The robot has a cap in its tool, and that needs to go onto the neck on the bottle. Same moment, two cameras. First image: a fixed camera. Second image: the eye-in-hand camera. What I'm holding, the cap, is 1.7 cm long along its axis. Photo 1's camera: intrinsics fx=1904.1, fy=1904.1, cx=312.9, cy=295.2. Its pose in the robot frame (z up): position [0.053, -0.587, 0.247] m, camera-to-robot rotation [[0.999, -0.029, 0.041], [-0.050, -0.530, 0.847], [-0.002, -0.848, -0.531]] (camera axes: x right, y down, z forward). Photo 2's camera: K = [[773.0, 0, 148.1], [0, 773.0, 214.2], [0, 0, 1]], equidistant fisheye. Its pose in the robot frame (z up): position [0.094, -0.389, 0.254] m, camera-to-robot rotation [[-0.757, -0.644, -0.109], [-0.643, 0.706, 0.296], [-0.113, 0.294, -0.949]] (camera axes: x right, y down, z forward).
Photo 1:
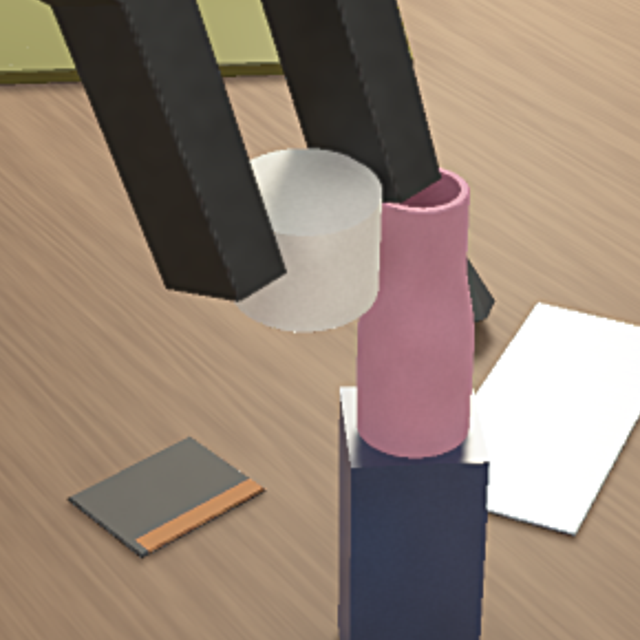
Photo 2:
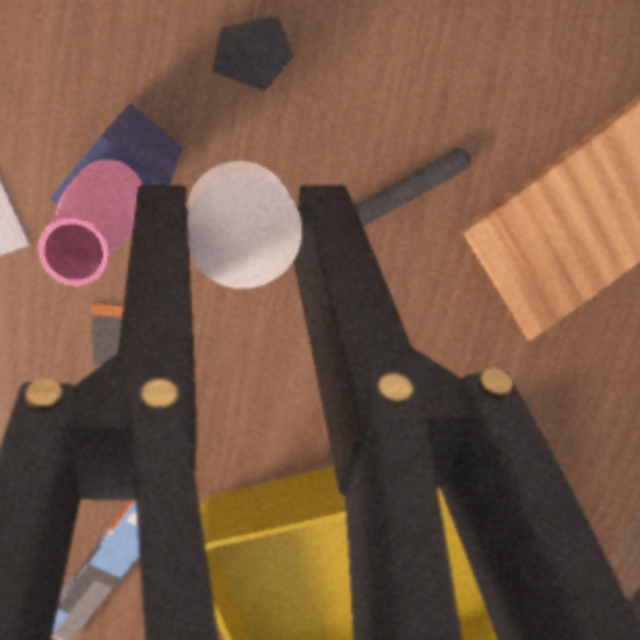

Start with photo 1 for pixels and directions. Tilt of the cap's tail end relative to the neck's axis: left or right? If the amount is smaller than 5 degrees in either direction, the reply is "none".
none
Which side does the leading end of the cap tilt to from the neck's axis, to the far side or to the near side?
Far side
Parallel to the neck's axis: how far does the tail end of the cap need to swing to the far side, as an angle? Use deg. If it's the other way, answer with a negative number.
+5
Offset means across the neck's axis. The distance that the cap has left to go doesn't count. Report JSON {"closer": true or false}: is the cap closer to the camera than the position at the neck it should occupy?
{"closer": true}
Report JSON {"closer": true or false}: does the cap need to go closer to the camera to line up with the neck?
{"closer": false}
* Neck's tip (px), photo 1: (420, 188)
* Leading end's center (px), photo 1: (303, 287)
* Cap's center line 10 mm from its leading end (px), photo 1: (304, 230)
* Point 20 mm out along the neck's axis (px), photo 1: (423, 73)
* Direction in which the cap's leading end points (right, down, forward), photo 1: [-0.01, 0.79, 0.61]
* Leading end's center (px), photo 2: (238, 212)
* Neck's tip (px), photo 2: (73, 252)
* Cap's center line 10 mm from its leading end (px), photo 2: (241, 224)
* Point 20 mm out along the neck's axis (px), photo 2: (52, 287)
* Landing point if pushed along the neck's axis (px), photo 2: (238, 211)
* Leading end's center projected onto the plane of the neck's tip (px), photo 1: (303, 293)
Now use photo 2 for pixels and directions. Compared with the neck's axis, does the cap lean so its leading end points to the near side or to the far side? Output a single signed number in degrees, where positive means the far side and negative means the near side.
+5
